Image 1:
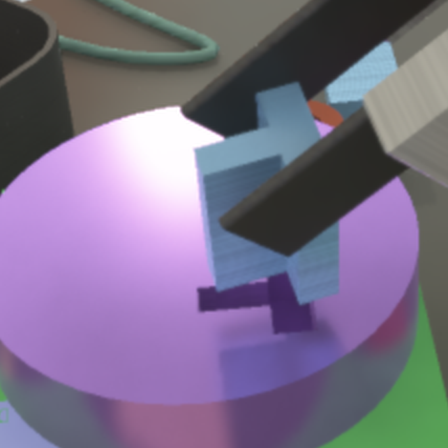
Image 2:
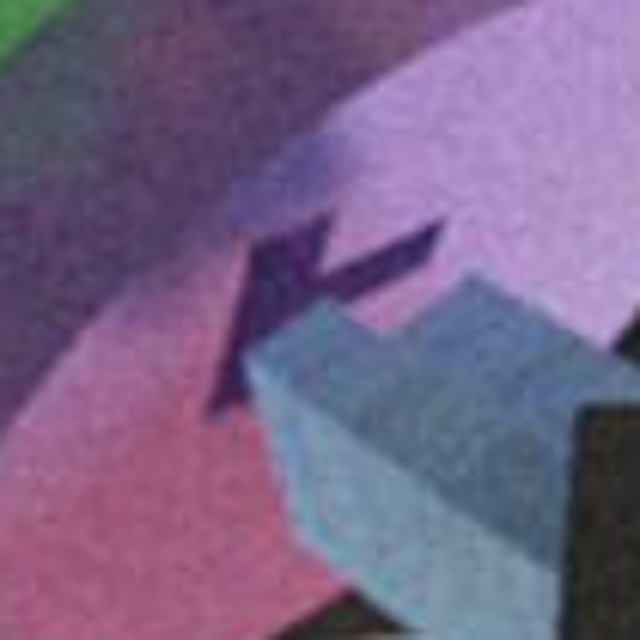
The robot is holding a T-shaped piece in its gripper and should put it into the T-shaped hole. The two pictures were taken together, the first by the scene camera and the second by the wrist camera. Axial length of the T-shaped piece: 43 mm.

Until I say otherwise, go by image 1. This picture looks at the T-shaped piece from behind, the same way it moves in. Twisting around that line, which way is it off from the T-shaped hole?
Counterclockwise.

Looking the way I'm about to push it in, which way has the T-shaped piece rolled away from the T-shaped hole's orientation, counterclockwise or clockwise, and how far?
Counterclockwise, 13°.

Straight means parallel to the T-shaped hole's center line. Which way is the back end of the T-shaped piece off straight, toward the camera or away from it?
Toward the camera, by 16°.

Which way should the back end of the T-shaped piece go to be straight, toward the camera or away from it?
Away from the camera, by 16°.
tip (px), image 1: (266, 262)
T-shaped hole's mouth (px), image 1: (254, 294)
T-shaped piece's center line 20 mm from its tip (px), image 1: (262, 211)
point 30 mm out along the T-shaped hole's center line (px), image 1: (245, 190)
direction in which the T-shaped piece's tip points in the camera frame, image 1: [0.06, 0.63, 0.77]
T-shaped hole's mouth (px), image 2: (336, 289)
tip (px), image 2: (378, 373)
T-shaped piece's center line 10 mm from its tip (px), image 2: (462, 430)
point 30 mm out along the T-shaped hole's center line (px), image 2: (571, 520)
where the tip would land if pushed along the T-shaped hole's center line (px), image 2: (310, 301)
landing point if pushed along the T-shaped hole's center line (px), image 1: (268, 293)

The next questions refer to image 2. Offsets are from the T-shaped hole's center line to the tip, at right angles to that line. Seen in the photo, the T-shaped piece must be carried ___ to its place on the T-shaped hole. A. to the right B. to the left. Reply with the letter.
A

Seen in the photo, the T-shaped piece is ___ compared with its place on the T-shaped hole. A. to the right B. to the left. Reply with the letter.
B

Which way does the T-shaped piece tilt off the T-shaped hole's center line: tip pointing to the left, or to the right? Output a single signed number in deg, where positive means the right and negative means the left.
-9

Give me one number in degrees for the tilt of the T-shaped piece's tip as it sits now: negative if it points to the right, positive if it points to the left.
+9°
